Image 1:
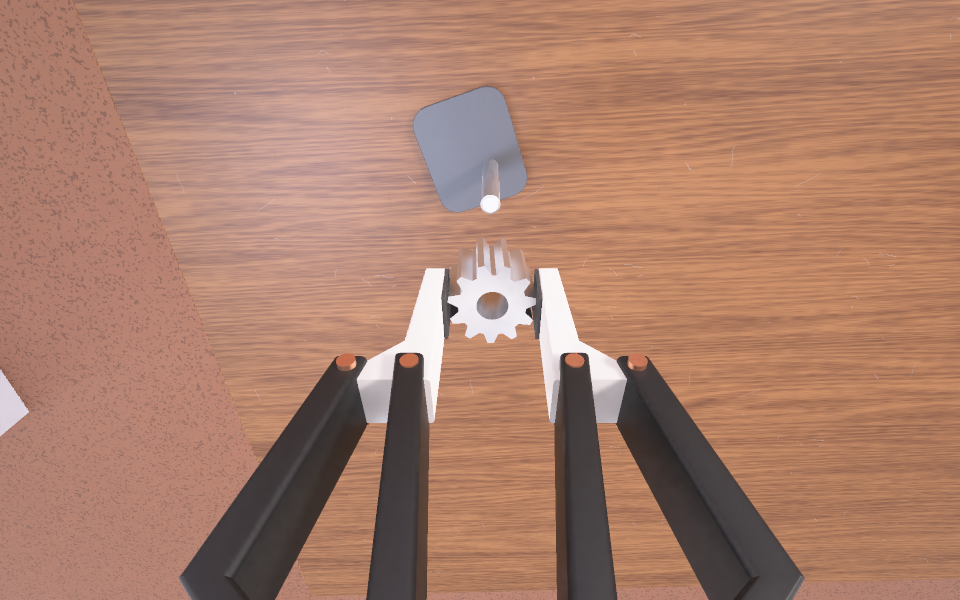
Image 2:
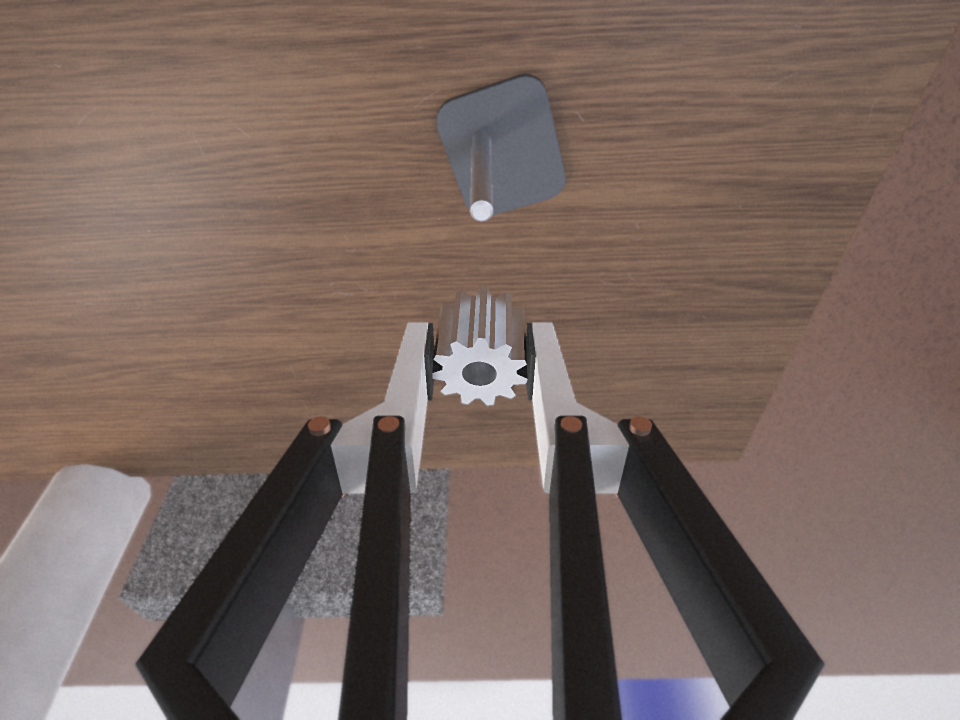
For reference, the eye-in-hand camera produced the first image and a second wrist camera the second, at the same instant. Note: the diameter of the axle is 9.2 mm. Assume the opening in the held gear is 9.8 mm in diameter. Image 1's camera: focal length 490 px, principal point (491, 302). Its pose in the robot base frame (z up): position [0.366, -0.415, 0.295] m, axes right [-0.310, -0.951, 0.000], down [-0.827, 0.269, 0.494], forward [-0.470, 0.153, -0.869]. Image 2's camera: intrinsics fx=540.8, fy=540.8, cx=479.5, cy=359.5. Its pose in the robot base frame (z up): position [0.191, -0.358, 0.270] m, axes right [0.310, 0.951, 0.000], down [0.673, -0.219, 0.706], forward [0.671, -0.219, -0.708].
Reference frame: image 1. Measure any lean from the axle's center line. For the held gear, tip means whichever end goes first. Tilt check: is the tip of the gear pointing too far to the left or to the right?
left
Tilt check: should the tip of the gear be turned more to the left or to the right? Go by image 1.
right
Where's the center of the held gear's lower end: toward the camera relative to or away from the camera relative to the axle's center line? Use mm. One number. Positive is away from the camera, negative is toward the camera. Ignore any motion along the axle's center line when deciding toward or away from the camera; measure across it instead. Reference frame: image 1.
1.5
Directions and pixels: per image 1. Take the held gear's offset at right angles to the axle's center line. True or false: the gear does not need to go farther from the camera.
True
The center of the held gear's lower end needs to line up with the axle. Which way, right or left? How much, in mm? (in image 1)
left, 0.1 mm
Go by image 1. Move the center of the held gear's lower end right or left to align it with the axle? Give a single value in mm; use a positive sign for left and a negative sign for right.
0.1
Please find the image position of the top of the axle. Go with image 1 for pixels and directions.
(490, 205)
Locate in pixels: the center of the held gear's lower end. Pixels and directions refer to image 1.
(490, 273)
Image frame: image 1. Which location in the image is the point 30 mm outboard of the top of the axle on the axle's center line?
(490, 228)
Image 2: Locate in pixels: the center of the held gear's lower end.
(482, 321)
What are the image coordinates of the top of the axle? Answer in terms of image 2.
(481, 212)
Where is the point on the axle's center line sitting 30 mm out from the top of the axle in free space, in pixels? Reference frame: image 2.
(481, 255)
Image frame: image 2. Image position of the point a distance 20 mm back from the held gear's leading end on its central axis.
(479, 368)
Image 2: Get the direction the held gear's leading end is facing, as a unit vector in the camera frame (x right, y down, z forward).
[0.04, -0.71, 0.71]
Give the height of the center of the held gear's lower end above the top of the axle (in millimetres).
68.4 mm
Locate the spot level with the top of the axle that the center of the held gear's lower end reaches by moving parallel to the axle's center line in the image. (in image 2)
(481, 209)
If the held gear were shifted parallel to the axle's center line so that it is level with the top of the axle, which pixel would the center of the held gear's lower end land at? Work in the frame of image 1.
(490, 208)
